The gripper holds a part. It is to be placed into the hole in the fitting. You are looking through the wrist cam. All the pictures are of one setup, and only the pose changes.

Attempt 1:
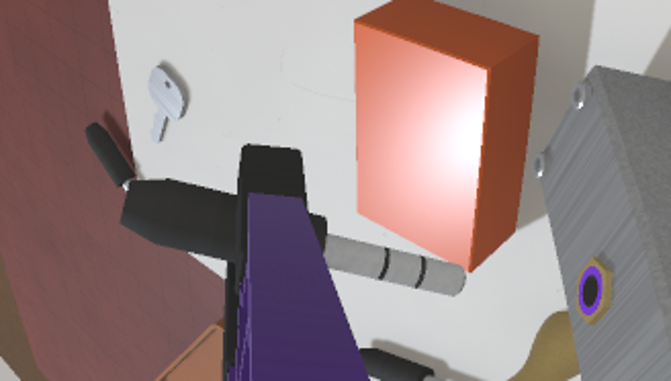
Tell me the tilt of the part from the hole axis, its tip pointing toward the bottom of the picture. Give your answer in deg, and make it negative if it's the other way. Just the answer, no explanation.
6
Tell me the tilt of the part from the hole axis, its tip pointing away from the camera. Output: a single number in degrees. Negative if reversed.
4
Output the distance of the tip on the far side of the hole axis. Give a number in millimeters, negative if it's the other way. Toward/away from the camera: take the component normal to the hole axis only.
-1.1
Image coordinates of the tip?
(460, 281)
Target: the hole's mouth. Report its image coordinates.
(590, 290)
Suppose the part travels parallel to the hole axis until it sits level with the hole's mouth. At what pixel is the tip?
(592, 295)

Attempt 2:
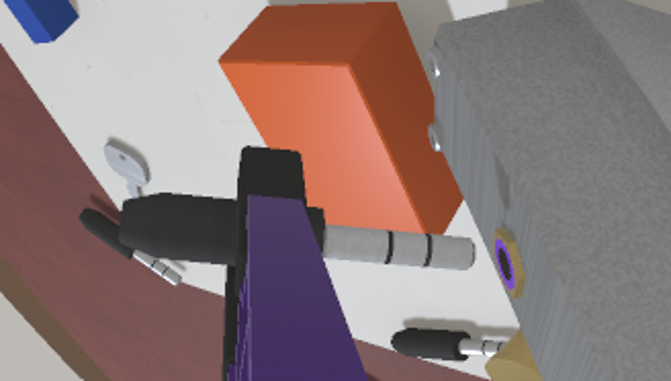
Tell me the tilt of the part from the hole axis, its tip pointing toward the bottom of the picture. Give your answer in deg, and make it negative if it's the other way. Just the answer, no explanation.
19
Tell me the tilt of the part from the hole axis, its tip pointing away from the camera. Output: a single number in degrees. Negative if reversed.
8
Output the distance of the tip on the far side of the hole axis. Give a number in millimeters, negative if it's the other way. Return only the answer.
-2.4
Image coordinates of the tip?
(472, 254)
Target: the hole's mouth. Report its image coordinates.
(504, 264)
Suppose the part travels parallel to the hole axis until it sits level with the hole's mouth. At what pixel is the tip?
(502, 245)

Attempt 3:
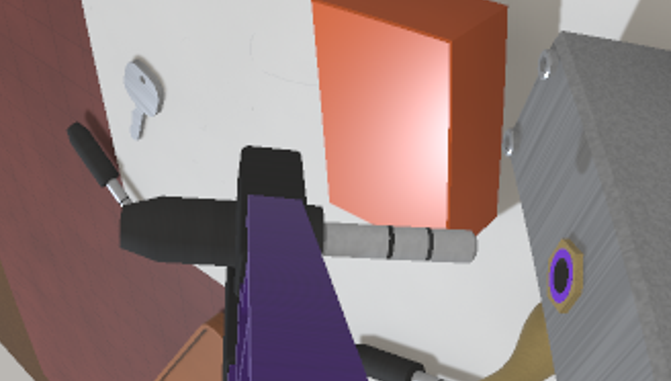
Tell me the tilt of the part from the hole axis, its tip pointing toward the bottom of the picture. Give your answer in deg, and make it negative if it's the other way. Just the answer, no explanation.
-2
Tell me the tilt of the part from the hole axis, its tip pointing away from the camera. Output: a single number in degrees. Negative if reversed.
-1
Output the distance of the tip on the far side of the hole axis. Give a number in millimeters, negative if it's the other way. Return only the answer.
5.5
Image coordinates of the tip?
(474, 247)
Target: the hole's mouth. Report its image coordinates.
(560, 275)
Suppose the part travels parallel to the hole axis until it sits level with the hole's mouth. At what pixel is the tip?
(550, 253)

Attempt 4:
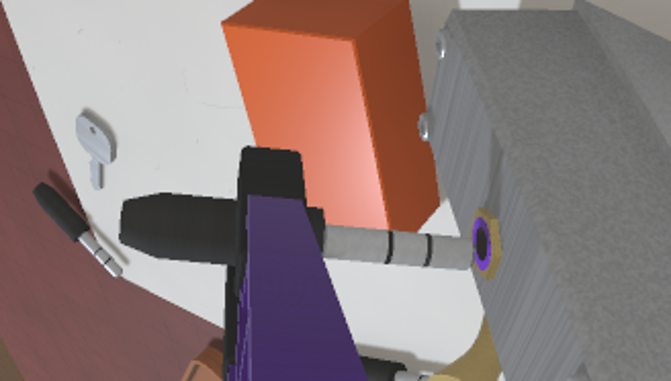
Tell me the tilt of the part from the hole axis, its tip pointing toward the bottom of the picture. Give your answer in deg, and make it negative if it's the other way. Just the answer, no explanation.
9
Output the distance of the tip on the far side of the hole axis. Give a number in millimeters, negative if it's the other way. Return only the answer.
-0.5
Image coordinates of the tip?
(472, 254)
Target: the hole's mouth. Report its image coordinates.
(481, 243)
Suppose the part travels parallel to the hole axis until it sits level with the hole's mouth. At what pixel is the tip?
(483, 253)

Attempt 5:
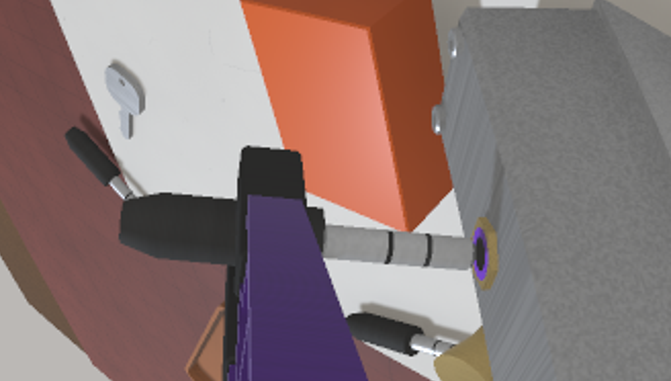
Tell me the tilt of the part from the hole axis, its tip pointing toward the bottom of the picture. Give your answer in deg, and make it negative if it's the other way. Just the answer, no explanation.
7
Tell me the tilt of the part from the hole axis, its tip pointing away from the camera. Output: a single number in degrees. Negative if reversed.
4
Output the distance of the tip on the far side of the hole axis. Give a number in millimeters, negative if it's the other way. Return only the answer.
-1.5
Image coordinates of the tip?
(472, 254)
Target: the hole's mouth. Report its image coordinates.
(480, 253)
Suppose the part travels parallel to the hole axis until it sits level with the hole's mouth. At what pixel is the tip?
(482, 253)

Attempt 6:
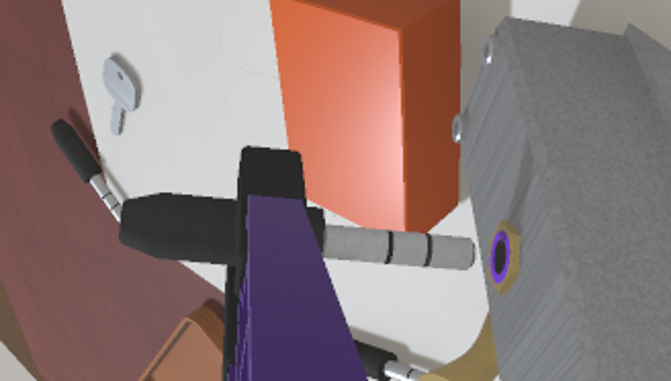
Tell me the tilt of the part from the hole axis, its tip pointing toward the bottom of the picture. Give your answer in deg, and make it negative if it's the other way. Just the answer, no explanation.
1
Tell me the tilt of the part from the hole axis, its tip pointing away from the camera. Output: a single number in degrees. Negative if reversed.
0
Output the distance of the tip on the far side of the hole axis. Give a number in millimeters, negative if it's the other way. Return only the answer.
1.3
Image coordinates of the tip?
(472, 254)
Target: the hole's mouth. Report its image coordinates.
(499, 256)
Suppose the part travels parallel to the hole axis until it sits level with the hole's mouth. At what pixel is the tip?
(497, 256)

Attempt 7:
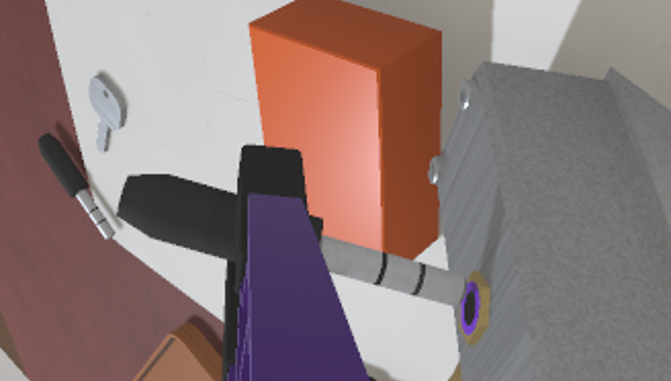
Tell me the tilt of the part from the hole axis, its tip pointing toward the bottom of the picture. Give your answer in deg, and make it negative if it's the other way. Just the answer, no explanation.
10
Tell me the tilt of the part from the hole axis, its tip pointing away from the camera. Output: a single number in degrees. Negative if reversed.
0
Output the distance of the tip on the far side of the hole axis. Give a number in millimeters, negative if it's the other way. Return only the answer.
-0.4
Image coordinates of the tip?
(462, 291)
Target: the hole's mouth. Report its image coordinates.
(470, 307)
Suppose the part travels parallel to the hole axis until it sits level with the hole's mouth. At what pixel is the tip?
(472, 292)

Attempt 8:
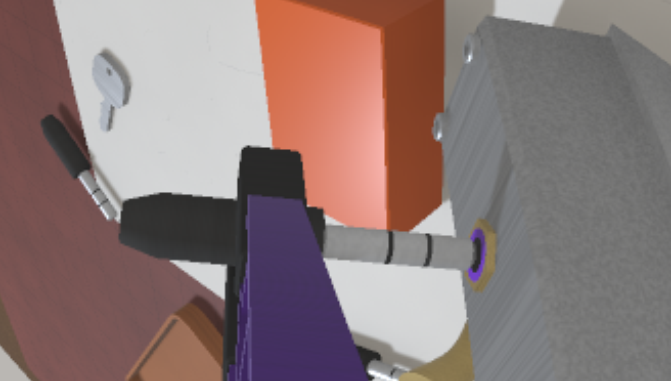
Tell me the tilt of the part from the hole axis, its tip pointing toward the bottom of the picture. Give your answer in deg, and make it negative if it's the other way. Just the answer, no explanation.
0
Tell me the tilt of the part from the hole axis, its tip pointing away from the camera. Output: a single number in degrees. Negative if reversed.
0
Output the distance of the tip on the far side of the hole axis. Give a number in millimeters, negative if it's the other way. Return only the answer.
0.0
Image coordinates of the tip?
(472, 254)
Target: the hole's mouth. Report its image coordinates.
(476, 254)
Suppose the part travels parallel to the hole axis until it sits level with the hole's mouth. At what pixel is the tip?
(476, 254)
